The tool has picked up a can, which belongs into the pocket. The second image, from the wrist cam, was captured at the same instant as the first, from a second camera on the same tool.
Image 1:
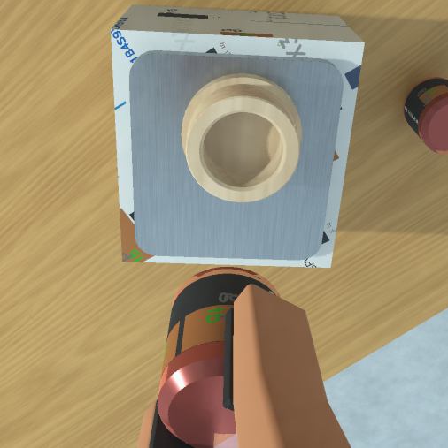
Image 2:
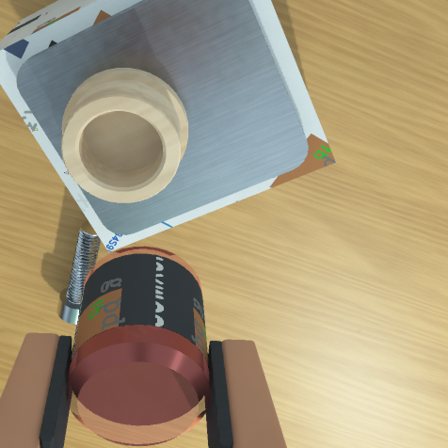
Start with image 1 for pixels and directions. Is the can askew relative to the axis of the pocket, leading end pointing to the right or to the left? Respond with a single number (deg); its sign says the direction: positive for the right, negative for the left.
2
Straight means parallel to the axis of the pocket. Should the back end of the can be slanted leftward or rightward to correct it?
It should be slanted rightward.
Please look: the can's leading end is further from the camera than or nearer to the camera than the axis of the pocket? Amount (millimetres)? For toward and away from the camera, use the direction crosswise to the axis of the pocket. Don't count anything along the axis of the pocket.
Further, 9 mm
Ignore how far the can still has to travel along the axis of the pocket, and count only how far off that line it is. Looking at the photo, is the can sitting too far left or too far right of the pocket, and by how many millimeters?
Too far left, 5 mm
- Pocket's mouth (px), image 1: (243, 152)
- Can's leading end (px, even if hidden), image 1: (227, 305)
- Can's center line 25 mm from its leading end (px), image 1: (225, 398)
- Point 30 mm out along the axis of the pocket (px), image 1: (246, 197)
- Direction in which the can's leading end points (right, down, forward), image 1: [-0.01, -0.50, 0.86]
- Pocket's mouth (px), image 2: (120, 151)
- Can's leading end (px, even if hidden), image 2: (142, 288)
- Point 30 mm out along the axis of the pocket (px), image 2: (107, 206)
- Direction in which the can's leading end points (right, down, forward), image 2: [-0.01, -0.50, 0.86]
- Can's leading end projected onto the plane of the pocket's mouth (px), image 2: (158, 151)
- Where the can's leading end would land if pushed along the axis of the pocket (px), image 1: (226, 181)
